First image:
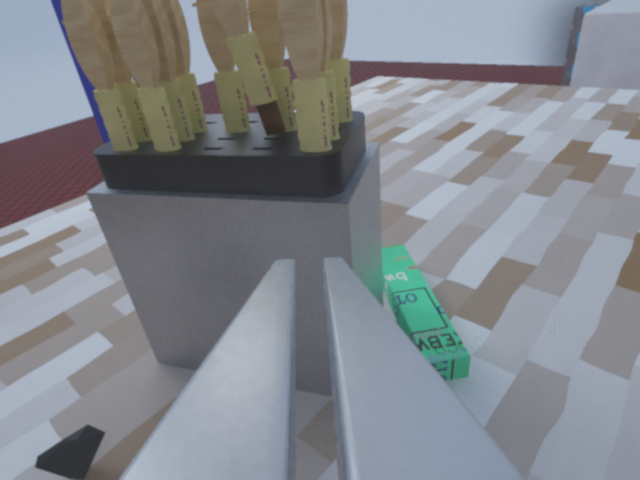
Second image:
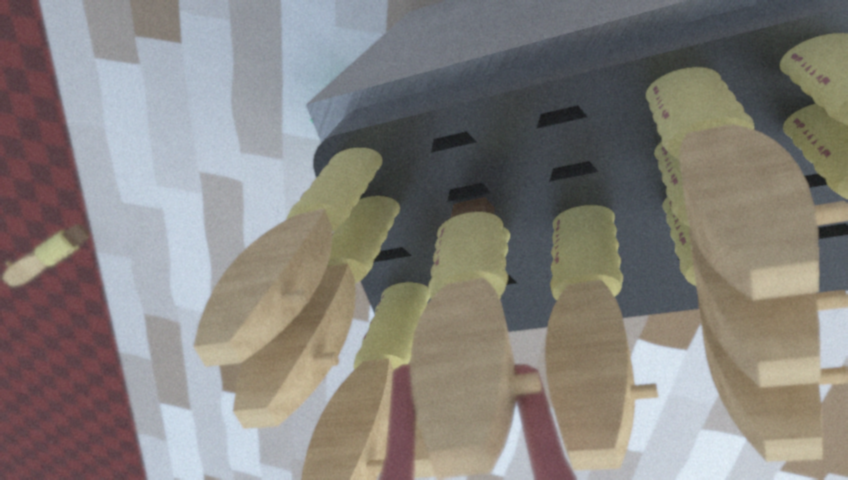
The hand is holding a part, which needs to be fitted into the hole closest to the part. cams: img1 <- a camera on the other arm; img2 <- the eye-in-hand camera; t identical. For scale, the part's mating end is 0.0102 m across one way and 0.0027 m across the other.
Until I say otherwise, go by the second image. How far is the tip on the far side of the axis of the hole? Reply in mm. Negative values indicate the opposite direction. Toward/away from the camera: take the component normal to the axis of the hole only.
2.4
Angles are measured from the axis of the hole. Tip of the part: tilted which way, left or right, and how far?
4° to the left
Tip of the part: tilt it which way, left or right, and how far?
4° to the right
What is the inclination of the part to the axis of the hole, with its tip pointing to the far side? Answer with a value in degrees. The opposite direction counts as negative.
10
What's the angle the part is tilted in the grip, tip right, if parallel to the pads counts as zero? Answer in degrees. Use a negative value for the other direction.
5
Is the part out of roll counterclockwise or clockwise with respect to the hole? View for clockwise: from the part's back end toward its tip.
clockwise
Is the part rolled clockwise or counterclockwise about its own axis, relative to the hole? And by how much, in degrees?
3 degrees clockwise
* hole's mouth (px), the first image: x=273, y=138
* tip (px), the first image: x=275, y=133
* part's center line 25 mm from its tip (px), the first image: x=255, y=77
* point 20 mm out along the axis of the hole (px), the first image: x=266, y=92
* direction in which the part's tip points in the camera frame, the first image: [0.28, 0.78, 0.55]
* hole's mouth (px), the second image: x=467, y=191
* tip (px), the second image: x=470, y=205
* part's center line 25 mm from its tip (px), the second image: x=469, y=249
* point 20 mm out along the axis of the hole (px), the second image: x=453, y=236
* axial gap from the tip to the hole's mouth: 1.3 mm
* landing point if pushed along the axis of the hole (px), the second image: x=471, y=203
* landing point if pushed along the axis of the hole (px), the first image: x=275, y=136
